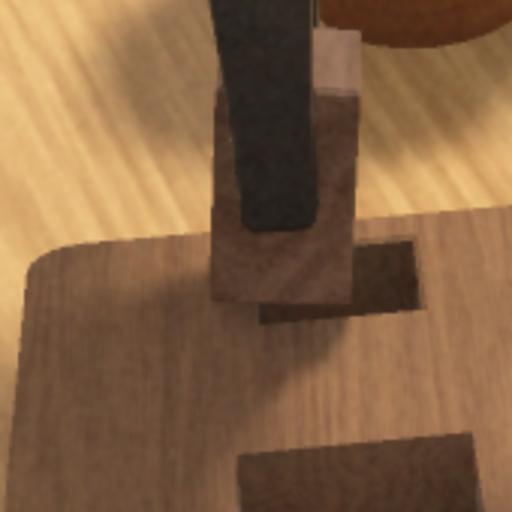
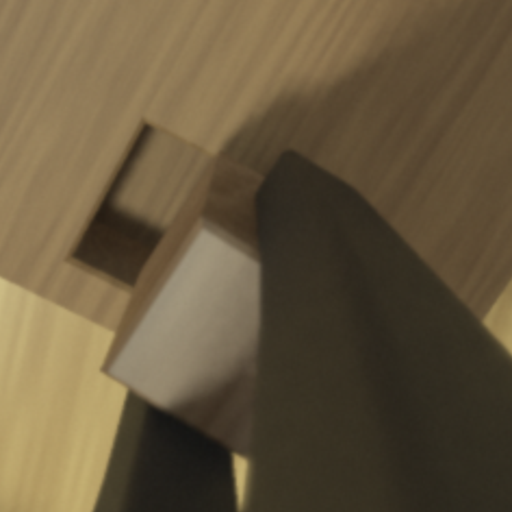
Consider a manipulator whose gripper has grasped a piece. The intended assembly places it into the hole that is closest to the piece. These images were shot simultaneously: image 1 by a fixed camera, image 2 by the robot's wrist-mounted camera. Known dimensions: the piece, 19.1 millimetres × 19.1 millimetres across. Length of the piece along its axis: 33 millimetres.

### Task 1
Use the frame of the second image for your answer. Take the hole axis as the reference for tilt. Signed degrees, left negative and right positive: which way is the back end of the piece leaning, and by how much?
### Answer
-4°

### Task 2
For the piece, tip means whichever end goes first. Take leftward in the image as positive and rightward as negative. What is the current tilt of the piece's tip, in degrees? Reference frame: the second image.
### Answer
-4°

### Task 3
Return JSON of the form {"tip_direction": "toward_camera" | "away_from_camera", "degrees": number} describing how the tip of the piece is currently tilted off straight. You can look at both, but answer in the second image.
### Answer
{"tip_direction": "away_from_camera", "degrees": 5}

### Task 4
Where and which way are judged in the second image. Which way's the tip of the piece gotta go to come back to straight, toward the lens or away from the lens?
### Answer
Toward

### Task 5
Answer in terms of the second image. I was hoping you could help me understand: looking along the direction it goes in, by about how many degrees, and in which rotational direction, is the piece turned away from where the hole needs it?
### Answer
3° clockwise

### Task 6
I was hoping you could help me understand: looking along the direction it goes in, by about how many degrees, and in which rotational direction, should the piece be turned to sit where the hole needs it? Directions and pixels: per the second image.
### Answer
3° counterclockwise

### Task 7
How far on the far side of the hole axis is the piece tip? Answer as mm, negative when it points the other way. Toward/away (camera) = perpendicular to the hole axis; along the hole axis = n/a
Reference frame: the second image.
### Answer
1.1

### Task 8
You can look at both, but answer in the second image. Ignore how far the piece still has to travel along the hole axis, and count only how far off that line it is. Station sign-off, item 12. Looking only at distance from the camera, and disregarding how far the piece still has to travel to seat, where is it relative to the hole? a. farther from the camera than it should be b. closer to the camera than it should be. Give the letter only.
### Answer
a

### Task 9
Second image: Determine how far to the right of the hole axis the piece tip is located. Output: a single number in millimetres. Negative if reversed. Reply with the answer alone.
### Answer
8.5
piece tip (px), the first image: (281, 270)
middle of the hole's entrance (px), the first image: (340, 278)
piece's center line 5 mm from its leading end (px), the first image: (283, 239)
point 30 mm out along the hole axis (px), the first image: (326, 82)
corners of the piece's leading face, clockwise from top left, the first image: (220, 237), (346, 241), (344, 305), (214, 301)
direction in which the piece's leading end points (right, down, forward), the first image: [-0.08, 0.93, 0.37]
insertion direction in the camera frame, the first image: [0.03, 0.94, 0.34]
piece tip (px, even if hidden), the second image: (242, 247)
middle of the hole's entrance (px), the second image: (178, 229)
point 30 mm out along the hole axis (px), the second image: (169, 335)
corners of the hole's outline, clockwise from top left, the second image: (144, 123), (287, 199), (209, 328), (70, 258)
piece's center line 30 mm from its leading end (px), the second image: (232, 337)
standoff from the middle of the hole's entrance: 3.6 mm
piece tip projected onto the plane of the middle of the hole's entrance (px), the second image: (241, 236)
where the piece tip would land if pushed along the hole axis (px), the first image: (283, 293)
